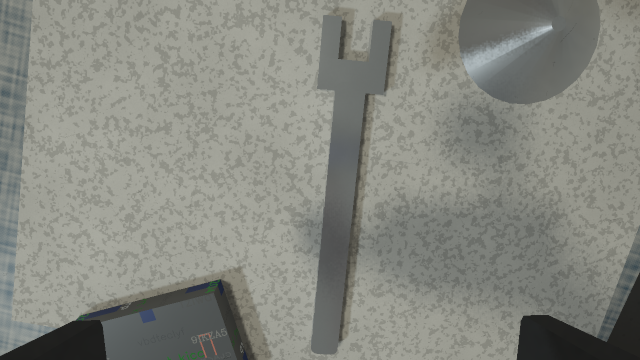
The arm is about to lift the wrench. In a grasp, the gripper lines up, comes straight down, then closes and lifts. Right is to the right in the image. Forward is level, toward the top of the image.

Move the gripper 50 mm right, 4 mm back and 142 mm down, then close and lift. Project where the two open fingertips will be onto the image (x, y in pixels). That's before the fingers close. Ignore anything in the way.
(310, 207) and (484, 206)

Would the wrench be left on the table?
No.

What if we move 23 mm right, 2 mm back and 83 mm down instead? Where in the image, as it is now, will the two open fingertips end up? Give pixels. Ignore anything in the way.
(249, 239) and (479, 237)
